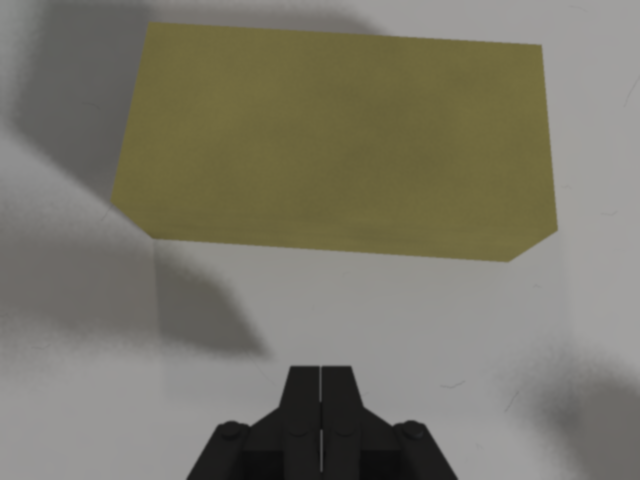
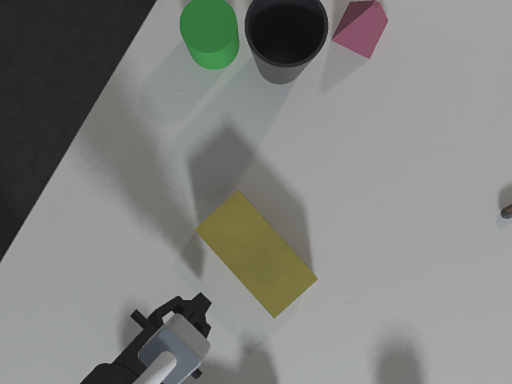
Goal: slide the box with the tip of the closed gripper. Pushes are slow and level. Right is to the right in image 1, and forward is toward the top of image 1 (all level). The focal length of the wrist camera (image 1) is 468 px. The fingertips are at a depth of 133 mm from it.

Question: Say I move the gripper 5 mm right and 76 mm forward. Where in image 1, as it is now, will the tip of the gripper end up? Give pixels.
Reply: (336, 150)

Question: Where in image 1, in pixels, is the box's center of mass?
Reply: (336, 147)

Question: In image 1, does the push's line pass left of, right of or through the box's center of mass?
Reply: Through it

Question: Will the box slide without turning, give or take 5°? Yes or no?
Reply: Yes
